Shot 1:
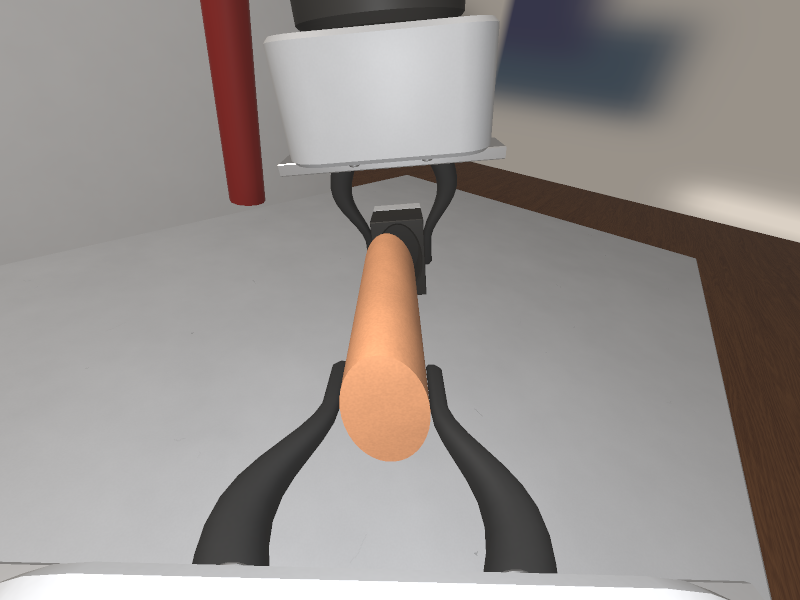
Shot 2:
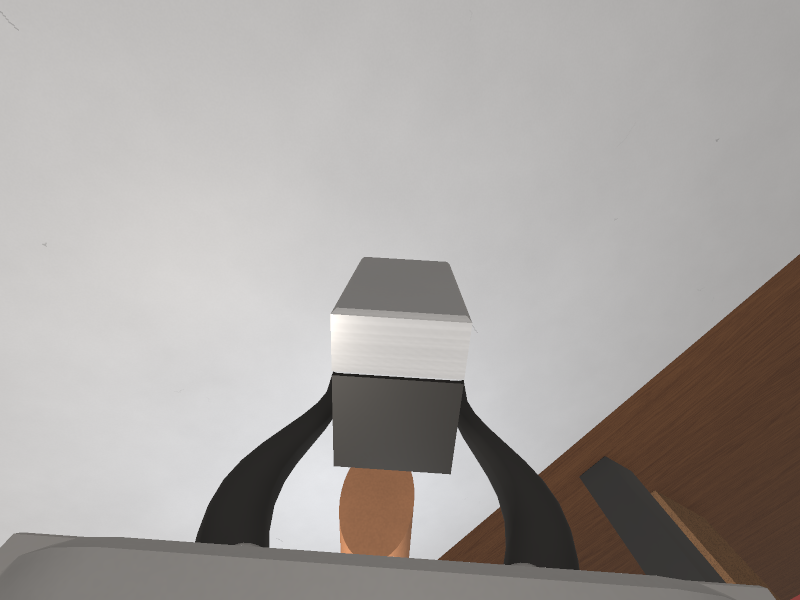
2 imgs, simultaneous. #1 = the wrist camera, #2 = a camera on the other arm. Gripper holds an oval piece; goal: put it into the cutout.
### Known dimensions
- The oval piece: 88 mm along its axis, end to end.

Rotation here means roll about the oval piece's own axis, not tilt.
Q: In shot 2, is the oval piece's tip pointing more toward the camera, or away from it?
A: toward

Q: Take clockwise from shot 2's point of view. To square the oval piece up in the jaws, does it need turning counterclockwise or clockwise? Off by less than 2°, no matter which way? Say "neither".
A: counterclockwise

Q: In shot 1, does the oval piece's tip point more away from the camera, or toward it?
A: away

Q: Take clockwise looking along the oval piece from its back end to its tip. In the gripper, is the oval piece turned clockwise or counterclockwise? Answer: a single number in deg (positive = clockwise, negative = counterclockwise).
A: -8.6
